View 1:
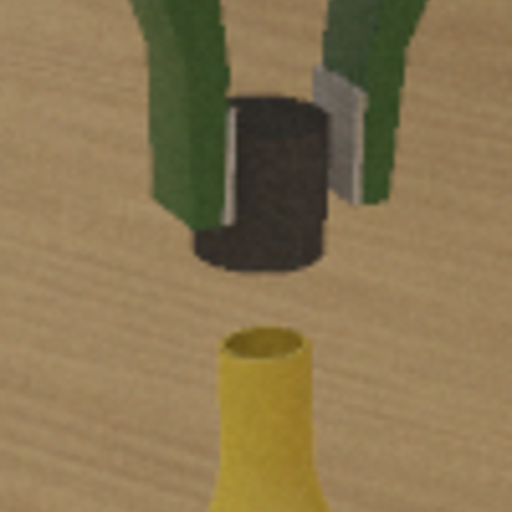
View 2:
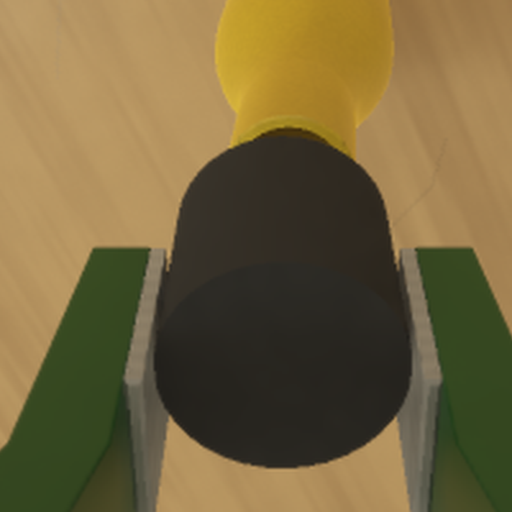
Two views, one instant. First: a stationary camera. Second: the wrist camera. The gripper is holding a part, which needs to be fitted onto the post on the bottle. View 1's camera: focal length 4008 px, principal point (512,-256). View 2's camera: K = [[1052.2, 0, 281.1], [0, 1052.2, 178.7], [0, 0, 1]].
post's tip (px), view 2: (290,176)
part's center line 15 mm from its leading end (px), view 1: (262,164)
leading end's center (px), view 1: (258,250)
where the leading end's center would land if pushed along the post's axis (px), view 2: (290,164)
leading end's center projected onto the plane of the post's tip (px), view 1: (260,339)
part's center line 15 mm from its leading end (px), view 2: (282,313)
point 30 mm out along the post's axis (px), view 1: (260,171)
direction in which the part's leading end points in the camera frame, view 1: [-0.06, 0.97, 0.24]
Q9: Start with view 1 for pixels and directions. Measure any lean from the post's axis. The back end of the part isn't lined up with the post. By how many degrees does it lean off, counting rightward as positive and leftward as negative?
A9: +4°
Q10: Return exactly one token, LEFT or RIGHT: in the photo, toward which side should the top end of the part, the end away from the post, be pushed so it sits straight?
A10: LEFT
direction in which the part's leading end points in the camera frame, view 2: [0.00, -0.47, 0.88]
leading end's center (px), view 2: (282,229)
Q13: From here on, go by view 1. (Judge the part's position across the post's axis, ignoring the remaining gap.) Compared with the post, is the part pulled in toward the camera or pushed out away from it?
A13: Pushed out
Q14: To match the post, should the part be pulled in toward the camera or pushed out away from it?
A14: Pulled in
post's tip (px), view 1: (264,342)
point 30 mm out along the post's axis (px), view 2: (273,319)
